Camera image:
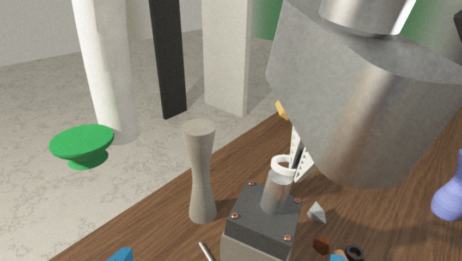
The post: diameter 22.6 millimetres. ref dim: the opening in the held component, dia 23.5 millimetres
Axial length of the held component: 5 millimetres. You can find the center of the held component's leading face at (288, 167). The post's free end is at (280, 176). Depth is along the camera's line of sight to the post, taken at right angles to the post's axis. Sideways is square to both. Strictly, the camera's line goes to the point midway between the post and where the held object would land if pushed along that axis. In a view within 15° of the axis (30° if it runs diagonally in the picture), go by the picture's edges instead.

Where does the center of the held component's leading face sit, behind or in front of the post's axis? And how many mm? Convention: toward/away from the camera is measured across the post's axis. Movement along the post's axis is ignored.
0 mm
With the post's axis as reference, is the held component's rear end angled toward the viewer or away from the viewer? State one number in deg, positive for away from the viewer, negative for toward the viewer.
11
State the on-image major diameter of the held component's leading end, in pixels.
36
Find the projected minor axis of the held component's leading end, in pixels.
16
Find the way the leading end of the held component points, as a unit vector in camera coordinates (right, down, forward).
[-0.07, 0.93, 0.35]
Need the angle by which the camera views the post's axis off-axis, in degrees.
50
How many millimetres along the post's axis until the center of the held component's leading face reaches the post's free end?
12 mm
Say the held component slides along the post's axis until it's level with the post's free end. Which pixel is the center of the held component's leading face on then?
(285, 177)
